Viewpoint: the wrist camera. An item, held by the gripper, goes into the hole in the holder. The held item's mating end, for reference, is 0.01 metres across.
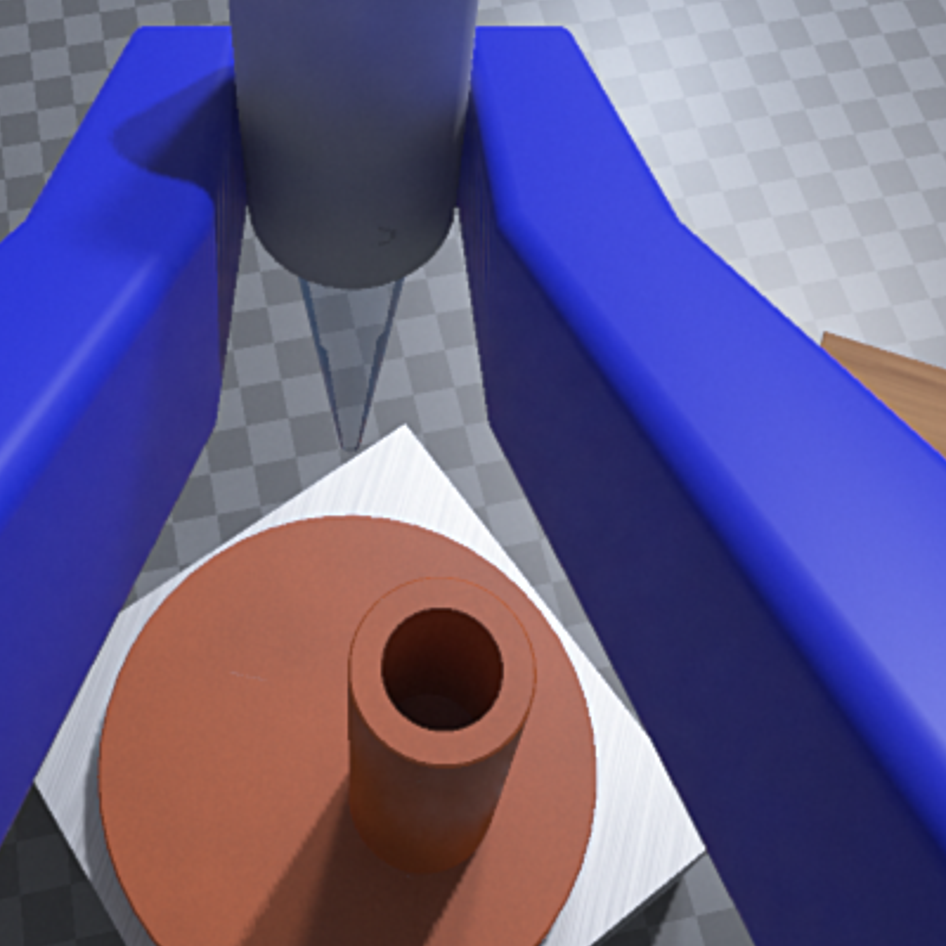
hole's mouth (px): (442, 668)
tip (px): (350, 442)
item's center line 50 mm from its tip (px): (352, 139)
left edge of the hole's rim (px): (380, 662)
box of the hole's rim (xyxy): [380, 607, 503, 732]
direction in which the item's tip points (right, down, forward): [0.00, 0.56, 0.83]
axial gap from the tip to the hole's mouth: 69 mm
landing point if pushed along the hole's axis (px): (350, 660)
